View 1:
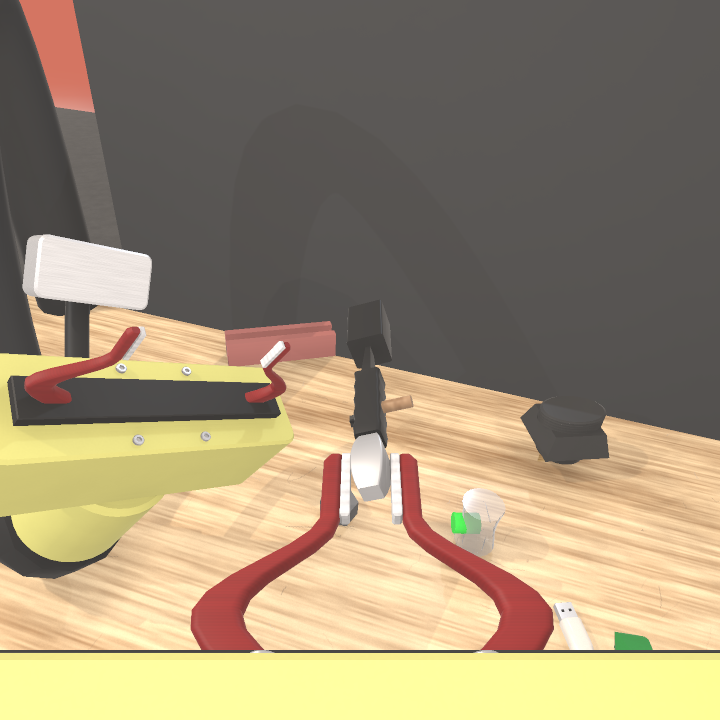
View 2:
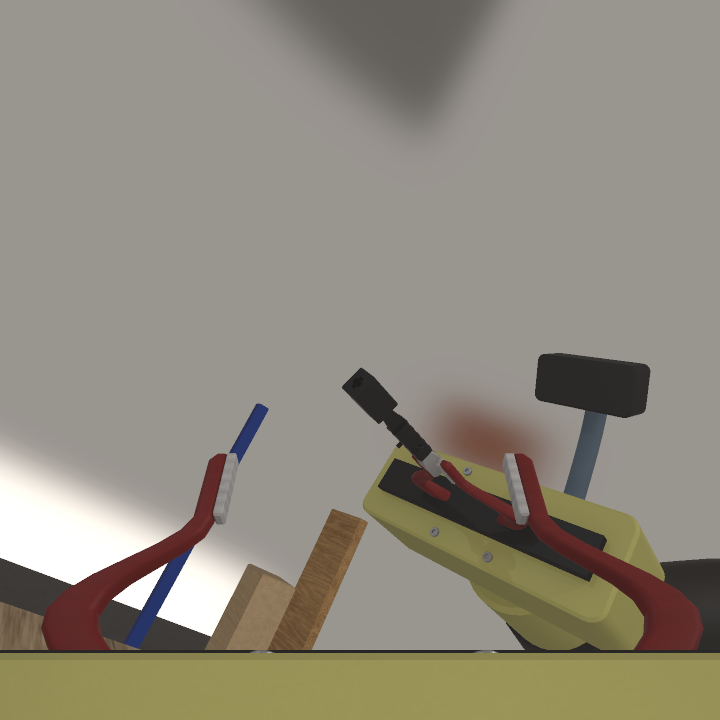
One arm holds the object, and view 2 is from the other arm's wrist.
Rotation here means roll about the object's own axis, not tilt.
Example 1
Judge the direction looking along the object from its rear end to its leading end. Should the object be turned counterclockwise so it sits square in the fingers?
no
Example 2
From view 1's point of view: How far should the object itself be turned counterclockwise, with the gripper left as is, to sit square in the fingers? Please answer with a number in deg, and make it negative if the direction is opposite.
-17
